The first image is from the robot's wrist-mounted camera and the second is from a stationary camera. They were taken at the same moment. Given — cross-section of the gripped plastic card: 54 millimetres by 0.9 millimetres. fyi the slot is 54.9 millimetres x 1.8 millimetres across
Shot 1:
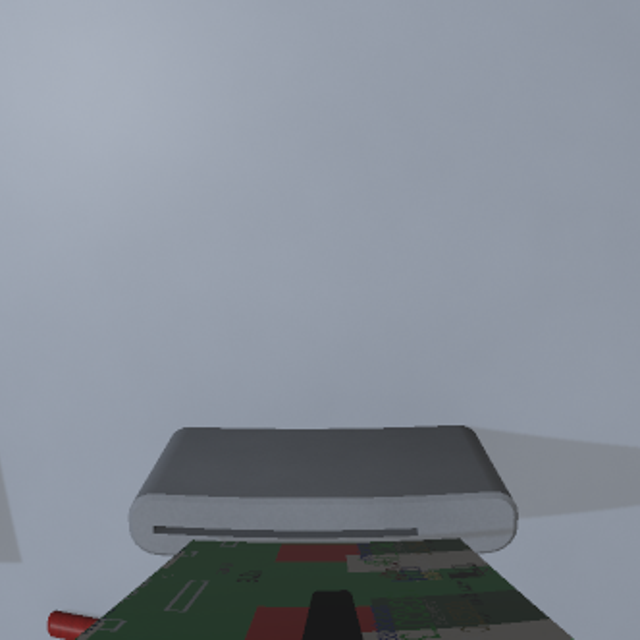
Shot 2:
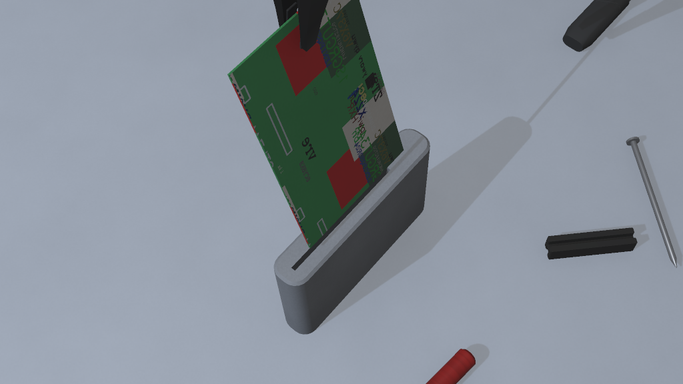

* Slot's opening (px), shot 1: (284, 534)
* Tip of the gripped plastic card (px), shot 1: (325, 544)
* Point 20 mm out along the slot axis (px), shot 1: (279, 577)
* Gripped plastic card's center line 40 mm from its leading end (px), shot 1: (324, 581)
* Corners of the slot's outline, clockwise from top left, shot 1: (155, 525), (415, 528), (415, 535), (155, 533)
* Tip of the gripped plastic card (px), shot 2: (357, 197)
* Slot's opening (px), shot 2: (342, 217)
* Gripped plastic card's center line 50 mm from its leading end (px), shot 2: (322, 102)
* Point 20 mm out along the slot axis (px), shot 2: (340, 190)
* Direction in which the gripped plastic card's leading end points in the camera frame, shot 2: [0.25, 0.63, 0.73]
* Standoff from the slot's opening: 4 mm
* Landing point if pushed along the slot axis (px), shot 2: (357, 202)
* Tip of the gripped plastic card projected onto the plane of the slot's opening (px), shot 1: (325, 536)

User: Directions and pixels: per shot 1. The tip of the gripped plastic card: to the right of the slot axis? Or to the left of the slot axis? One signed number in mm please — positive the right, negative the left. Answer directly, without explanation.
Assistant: 8

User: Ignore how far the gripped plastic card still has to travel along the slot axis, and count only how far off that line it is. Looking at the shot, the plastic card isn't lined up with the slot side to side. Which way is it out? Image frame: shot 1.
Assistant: Right

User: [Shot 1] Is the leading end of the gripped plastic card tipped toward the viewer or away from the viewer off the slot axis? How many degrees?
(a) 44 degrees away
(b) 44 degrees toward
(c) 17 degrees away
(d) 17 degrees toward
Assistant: c

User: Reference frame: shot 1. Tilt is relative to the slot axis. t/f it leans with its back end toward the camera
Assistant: true
